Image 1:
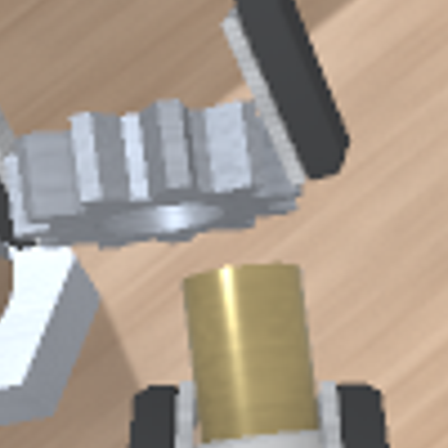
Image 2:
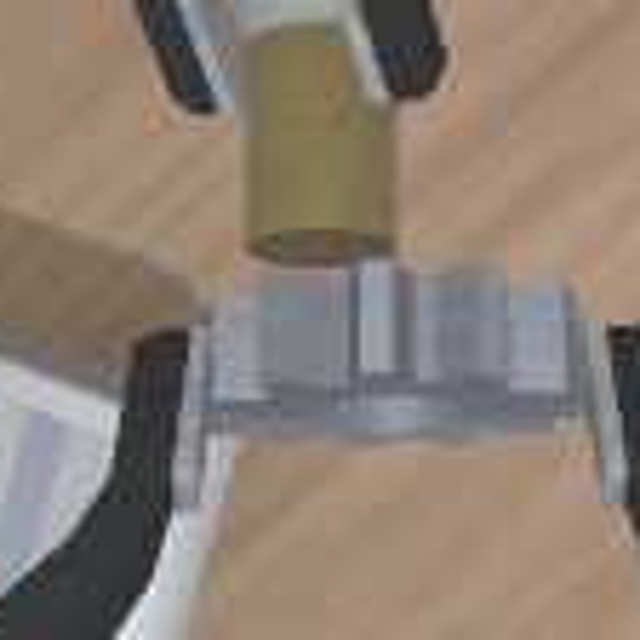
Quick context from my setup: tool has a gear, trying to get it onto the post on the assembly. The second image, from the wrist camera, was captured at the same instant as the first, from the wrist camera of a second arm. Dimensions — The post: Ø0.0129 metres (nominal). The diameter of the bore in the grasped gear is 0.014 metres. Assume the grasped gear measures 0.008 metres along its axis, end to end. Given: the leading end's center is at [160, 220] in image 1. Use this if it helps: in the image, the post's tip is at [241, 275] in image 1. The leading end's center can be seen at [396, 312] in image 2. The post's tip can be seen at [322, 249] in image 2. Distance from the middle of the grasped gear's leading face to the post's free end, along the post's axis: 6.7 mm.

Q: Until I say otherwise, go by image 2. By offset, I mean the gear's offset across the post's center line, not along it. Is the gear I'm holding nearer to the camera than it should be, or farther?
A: It's nearer than it should be.
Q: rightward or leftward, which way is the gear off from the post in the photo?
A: rightward
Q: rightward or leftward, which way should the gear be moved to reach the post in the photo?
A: leftward
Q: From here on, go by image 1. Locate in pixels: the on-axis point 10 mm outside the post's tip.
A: [229, 184]
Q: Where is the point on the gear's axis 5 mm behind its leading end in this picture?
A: [154, 173]
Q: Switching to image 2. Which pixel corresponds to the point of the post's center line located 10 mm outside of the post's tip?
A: [322, 365]
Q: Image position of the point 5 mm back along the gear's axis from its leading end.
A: [397, 372]
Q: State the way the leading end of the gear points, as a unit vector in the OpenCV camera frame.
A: [-0.01, -0.98, 0.21]
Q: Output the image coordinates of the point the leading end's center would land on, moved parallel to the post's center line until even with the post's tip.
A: [396, 233]
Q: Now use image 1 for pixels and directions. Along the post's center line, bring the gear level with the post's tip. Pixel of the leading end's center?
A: [167, 282]
